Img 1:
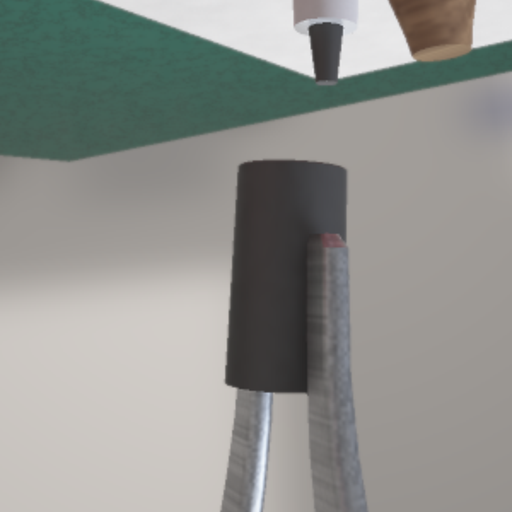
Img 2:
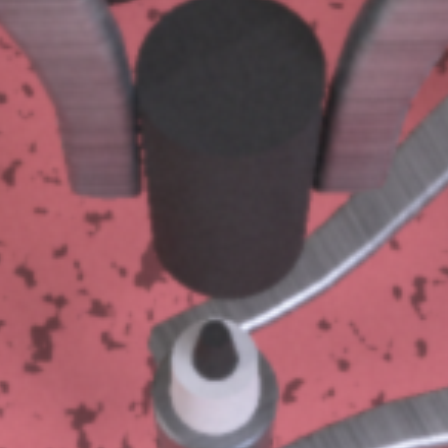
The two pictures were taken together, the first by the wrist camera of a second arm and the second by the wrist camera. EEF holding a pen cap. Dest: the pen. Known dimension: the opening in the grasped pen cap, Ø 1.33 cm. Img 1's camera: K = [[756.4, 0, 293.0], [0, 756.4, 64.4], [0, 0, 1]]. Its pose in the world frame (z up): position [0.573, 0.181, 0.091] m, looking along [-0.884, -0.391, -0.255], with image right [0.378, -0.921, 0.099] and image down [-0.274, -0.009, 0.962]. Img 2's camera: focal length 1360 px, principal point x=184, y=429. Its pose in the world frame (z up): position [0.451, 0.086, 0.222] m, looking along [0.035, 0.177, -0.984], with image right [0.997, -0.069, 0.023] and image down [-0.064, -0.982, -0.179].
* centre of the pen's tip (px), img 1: x=326, y=83
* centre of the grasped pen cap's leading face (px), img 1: x=292, y=167
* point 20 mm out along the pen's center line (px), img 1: x=327, y=203
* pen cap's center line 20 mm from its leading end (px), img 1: x=287, y=300
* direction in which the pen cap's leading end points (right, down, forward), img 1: [0.04, -0.96, 0.27]
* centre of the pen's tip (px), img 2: x=215, y=333
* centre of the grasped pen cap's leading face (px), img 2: x=228, y=230
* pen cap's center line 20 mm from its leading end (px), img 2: x=229, y=138
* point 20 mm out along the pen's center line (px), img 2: x=215, y=271
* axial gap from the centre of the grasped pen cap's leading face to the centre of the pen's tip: 14.8 mm
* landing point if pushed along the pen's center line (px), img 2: x=227, y=279
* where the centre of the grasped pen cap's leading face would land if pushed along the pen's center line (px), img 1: x=292, y=76
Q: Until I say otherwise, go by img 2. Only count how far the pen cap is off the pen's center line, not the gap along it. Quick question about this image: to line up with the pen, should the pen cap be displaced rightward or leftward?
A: It should be displaced leftward.
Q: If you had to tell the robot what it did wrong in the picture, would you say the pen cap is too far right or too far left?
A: I'd say it's too far right.
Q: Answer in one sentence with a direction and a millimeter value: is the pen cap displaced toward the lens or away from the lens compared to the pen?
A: It is displaced 7.1 mm away from the lens.
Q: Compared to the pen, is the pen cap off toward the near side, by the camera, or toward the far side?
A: Toward the far side, 7.1 mm.
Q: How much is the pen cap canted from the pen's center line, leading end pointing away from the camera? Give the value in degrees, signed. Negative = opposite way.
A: -2.5
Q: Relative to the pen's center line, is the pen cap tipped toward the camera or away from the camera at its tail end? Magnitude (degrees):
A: away, 2.5 degrees
